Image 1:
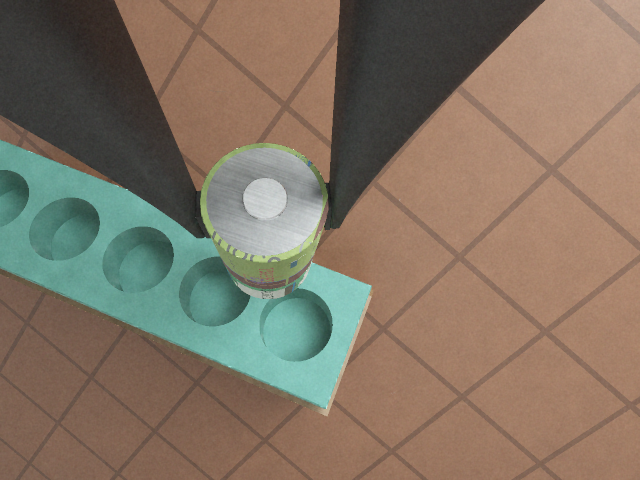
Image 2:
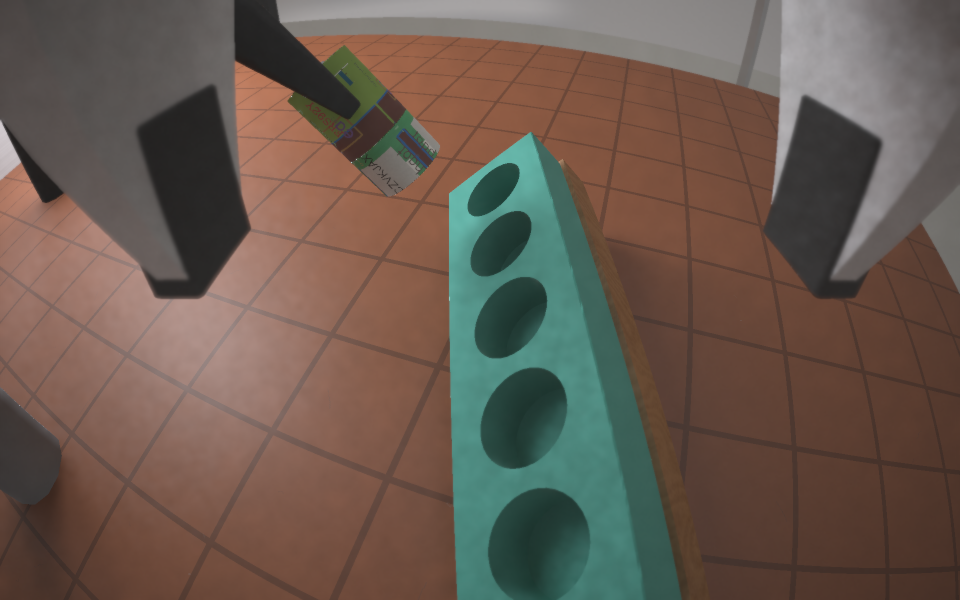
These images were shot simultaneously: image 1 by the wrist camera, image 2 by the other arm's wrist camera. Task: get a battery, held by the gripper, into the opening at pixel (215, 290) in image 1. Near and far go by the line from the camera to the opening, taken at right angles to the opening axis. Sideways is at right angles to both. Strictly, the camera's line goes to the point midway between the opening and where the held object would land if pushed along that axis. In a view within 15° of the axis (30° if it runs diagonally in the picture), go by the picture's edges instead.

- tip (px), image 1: [268, 257]
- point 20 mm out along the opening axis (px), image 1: [206, 278]
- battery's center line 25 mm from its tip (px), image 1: [267, 239]
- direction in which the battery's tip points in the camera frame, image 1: [-0.10, 0.28, 0.96]
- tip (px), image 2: [412, 169]
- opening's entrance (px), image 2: [499, 242]
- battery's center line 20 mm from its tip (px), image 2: [381, 138]
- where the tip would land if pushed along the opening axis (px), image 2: [474, 222]
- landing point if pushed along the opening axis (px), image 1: [276, 285]

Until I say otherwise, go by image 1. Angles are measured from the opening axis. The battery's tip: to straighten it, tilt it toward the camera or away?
Toward, by 6°.
